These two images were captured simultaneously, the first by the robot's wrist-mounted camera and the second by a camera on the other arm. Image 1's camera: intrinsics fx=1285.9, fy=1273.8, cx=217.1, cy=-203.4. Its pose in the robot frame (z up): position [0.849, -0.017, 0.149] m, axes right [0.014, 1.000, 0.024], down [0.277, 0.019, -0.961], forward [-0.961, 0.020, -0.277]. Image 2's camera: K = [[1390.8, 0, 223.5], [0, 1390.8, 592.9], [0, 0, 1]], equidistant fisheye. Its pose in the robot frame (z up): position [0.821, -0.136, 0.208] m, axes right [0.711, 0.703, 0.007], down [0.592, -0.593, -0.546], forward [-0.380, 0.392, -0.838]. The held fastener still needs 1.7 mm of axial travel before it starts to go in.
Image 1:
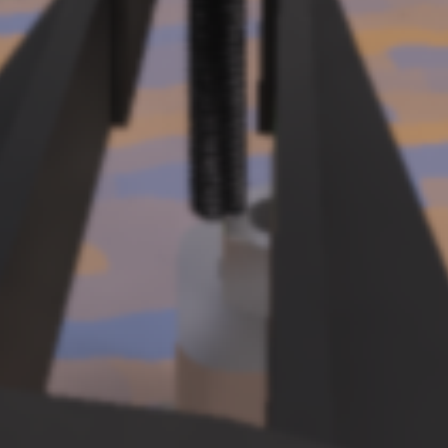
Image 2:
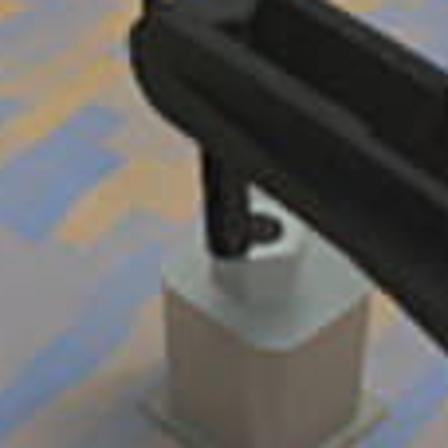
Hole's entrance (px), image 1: (278, 215)
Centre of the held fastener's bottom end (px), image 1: (218, 207)
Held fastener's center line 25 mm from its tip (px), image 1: (216, 31)
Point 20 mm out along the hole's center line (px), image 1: (284, 81)
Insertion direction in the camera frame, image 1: [-0.02, 0.96, 0.28]
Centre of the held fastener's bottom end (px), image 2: (229, 246)
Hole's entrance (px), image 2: (258, 229)
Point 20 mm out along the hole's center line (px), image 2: (261, 137)
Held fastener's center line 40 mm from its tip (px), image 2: (216, 47)
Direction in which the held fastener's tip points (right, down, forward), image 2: [0.05, 0.55, 0.83]
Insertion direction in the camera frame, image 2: [-0.01, 0.55, 0.84]
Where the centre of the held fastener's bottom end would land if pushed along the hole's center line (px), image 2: (229, 254)
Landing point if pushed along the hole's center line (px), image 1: (218, 218)
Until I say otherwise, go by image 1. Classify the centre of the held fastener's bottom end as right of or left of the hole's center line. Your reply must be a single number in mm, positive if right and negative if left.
-8.0
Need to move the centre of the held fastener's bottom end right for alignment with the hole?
Yes
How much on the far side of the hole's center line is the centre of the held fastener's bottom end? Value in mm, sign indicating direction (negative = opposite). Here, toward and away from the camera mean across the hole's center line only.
-1.4
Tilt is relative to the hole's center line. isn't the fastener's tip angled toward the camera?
yes
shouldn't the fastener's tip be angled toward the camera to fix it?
no
